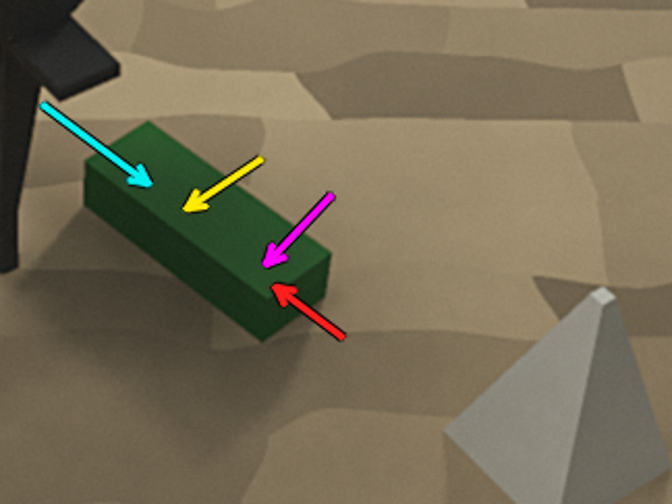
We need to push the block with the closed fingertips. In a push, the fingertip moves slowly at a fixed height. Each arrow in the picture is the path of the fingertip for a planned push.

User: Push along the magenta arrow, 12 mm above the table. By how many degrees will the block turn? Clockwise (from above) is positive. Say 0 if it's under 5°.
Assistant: 19
